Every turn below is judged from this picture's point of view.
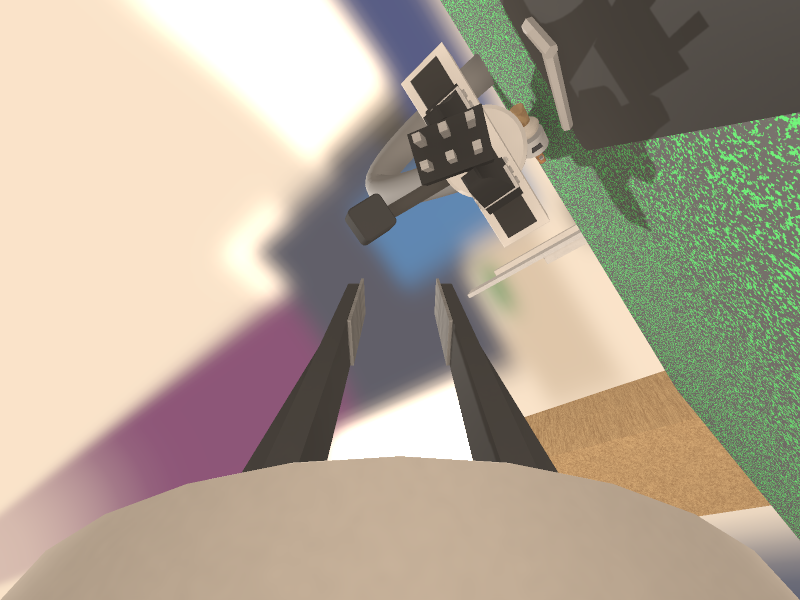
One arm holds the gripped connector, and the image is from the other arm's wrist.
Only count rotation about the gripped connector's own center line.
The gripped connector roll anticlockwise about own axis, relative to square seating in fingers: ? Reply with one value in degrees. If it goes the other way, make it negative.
-17.2
